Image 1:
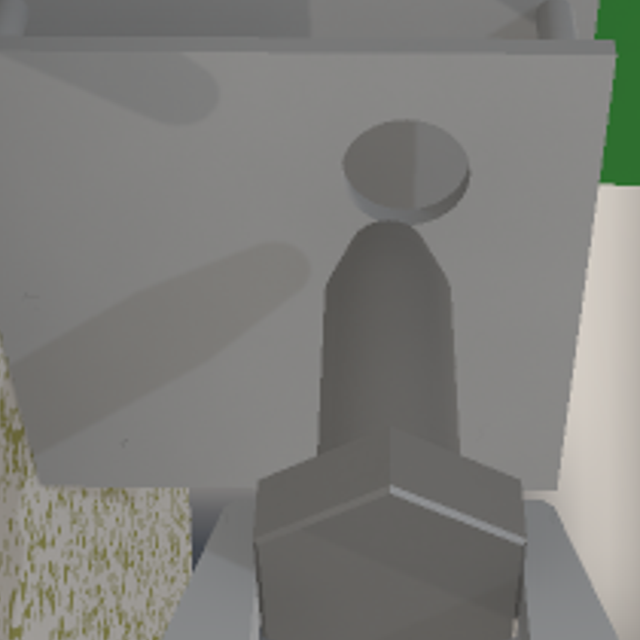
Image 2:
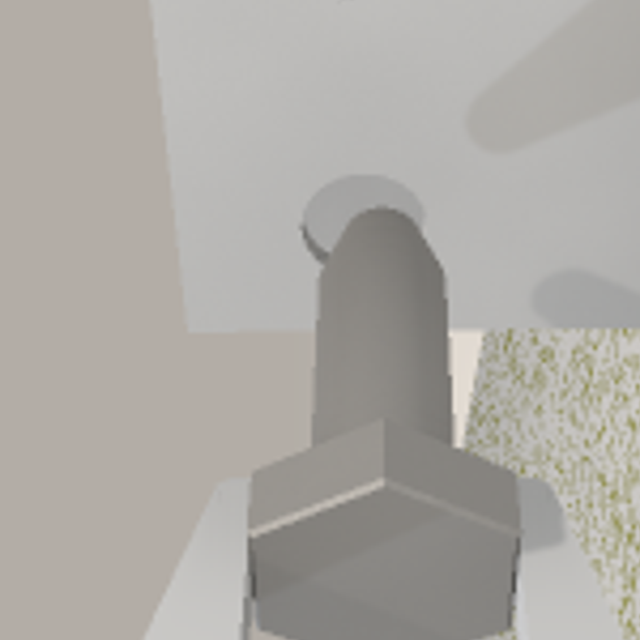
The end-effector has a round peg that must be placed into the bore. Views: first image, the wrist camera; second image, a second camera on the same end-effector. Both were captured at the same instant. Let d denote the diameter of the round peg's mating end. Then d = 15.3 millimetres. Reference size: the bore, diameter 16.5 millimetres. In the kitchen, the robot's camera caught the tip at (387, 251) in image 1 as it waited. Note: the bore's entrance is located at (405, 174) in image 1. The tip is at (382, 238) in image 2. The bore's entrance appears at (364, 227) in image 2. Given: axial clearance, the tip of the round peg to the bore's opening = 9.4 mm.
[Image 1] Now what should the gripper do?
Swing the round peg's back end 2.3° to the far side, pivoting on its tip. Move the round peg 2 mm right and 5 mm to the near side. Then slide it straight in.
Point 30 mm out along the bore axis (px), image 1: (405, 335)
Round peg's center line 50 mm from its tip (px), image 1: (389, 558)
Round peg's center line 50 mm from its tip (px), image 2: (383, 550)
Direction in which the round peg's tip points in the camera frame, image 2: [0.00, -0.69, 0.72]
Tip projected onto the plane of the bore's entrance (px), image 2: (380, 196)
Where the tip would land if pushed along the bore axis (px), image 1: (388, 204)

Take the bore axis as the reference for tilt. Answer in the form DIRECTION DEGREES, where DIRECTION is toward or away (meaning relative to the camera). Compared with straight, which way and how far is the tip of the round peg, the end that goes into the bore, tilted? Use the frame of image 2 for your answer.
toward 2.3

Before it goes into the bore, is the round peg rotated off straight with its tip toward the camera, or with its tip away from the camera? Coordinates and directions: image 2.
It's rotated with its tip toward the camera.
